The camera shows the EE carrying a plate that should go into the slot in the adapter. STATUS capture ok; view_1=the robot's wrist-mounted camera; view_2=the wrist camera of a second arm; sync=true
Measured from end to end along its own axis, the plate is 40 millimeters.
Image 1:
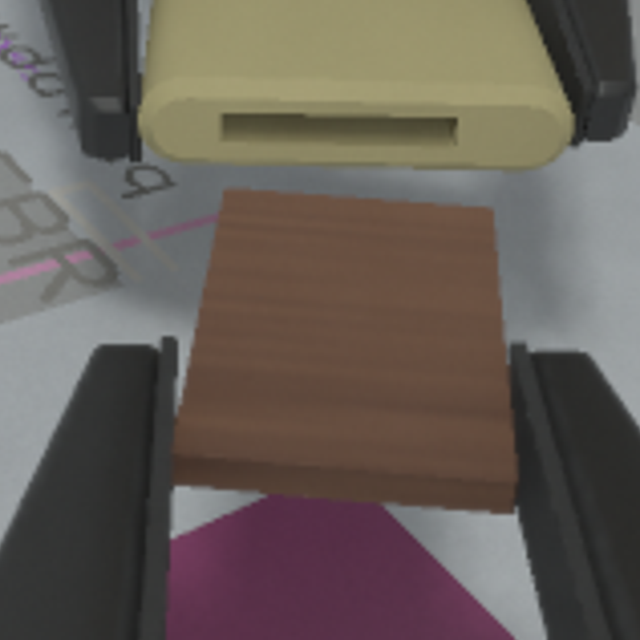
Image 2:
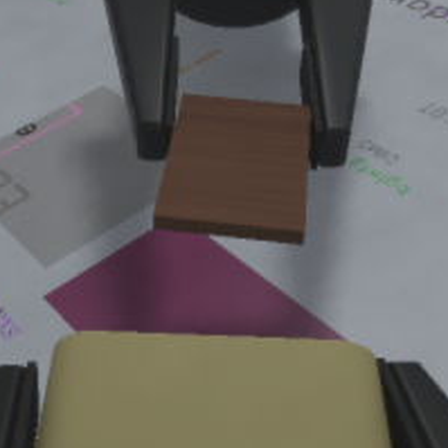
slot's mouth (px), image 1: (338, 130)
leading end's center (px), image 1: (357, 211)
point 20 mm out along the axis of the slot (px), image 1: (349, 222)
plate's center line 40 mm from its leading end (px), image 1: (341, 481)
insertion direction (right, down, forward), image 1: [-0.03, -0.38, 0.93]
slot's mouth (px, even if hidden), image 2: (228, 351)
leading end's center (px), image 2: (228, 230)
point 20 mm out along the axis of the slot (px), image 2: (228, 263)
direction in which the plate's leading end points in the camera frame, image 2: [-0.13, 0.63, -0.76]
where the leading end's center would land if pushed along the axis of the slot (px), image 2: (228, 334)
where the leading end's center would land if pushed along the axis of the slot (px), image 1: (342, 99)
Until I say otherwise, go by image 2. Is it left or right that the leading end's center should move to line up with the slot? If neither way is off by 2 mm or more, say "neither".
neither
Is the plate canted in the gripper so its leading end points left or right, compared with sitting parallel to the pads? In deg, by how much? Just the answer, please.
left, 6.0°
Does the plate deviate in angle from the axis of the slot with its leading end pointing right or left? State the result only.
left
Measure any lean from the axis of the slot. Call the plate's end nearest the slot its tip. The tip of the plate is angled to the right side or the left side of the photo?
It is angled to the left side.
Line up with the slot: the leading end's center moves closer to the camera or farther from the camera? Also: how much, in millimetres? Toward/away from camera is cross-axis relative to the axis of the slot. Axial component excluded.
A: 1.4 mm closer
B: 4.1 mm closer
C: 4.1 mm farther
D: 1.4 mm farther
C
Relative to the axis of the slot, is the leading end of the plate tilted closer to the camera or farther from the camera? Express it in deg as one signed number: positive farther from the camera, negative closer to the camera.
-0.8
